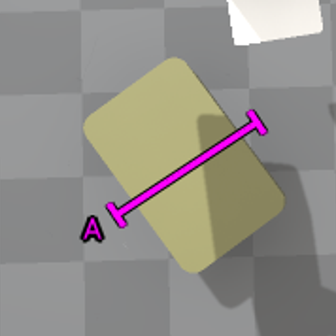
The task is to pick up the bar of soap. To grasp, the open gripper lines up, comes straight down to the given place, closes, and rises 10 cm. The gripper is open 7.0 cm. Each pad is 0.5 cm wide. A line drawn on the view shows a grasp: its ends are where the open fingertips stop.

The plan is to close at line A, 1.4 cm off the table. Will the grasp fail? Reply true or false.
false
